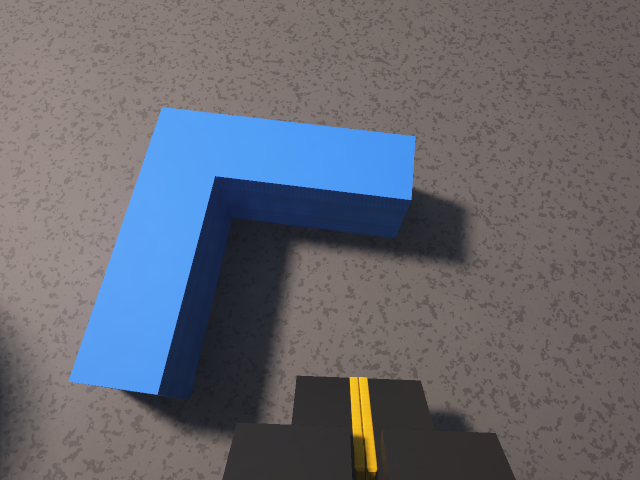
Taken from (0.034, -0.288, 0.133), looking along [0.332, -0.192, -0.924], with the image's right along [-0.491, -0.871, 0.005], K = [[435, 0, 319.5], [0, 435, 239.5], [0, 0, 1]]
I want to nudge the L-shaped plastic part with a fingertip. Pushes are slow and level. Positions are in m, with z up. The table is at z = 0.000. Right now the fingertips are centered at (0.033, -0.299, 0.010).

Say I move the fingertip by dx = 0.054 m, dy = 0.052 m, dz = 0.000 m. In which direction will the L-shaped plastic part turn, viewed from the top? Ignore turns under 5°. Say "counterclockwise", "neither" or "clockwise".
clockwise
